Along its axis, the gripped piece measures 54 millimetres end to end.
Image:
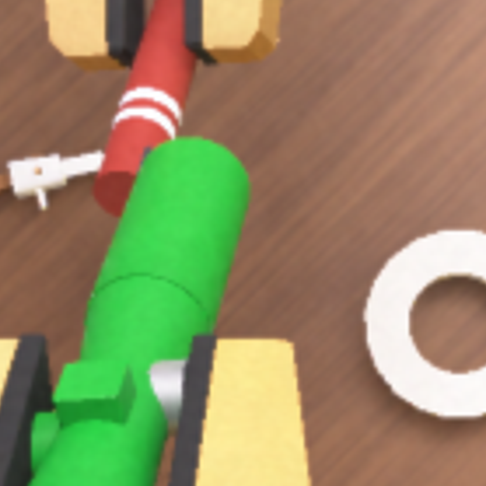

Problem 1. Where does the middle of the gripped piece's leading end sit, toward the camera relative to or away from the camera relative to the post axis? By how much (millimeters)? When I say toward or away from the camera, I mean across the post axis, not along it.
Toward, 5 mm
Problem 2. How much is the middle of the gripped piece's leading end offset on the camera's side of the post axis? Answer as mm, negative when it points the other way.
5
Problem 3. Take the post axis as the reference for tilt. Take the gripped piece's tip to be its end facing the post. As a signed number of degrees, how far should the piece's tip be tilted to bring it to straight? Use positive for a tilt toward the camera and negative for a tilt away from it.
+11.9°
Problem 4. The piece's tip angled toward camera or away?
away
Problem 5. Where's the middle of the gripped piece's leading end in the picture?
(194, 186)
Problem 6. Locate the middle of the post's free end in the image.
(124, 195)
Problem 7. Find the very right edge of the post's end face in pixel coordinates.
(156, 204)
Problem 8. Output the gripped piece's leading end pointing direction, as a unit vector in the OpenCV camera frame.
[0.05, -0.57, 0.82]
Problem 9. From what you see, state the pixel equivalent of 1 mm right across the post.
10.6
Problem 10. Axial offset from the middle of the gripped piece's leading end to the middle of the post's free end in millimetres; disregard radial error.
1 mm
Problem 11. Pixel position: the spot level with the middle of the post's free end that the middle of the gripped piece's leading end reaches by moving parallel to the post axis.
(197, 178)
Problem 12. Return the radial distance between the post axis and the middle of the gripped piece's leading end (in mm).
8 mm
